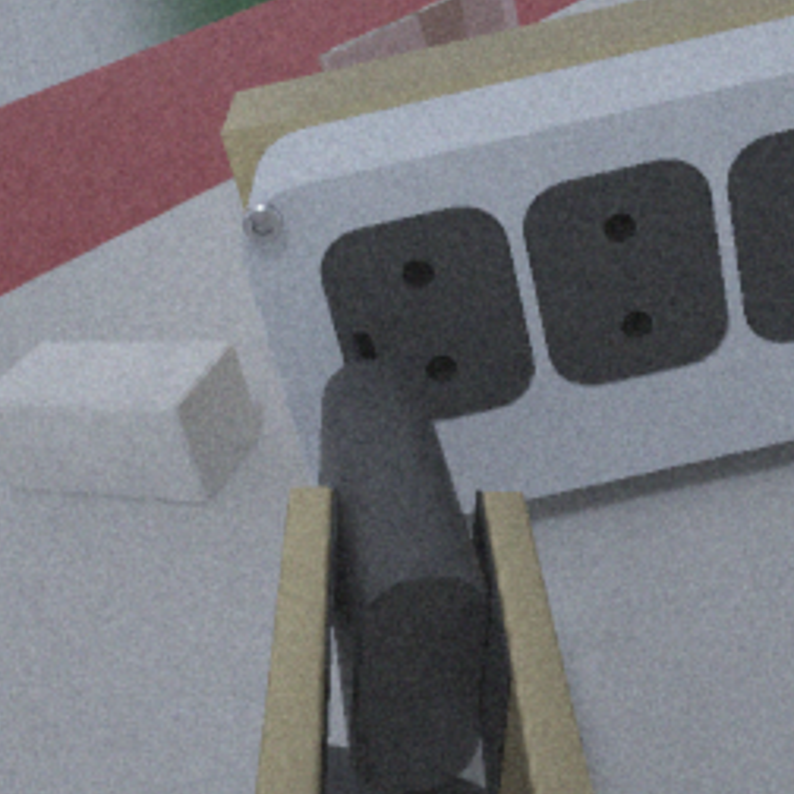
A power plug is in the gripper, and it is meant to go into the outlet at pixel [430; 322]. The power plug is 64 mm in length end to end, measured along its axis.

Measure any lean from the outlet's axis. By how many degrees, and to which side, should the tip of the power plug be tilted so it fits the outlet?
6° to the right
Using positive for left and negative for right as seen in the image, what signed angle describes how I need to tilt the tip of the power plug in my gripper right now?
-6°
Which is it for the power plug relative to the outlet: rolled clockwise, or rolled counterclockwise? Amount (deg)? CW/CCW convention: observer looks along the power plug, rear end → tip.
16 deg clockwise
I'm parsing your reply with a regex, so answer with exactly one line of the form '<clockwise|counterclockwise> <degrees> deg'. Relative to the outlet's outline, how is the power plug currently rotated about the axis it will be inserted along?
clockwise 16 deg
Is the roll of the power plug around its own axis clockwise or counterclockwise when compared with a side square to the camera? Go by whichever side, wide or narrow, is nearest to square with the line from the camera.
Clockwise
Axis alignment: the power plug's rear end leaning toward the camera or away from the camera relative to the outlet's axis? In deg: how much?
1 deg toward
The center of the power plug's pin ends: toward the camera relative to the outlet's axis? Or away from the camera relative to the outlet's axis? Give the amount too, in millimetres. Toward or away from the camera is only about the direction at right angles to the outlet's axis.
11 mm away
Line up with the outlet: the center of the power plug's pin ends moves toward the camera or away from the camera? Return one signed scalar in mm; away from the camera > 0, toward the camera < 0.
-11
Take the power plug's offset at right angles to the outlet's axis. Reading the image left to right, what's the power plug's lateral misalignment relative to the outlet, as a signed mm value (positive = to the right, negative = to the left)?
-13 mm
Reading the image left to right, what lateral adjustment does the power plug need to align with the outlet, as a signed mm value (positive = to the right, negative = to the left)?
+13 mm
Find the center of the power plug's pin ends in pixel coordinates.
[357, 391]
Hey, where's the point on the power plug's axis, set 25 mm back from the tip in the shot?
[376, 480]
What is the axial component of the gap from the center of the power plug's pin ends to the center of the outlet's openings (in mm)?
3
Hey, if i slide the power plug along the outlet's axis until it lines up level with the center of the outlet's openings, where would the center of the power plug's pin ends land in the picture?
[357, 382]
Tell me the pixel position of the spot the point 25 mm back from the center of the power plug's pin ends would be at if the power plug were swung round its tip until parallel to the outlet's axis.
[357, 485]
